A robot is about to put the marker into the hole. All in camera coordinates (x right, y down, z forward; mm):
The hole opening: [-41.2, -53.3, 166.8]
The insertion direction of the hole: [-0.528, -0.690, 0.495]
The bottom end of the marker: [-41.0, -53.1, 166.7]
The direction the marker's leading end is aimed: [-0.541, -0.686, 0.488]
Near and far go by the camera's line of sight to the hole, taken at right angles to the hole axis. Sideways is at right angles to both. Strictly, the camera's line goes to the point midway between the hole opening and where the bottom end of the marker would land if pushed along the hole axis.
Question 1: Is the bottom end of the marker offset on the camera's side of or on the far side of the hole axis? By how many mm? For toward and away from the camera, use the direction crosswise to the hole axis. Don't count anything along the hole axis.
0 mm
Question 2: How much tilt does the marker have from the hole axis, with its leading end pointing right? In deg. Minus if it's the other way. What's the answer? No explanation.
-0.7
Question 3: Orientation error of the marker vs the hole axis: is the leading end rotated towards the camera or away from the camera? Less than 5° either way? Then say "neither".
neither
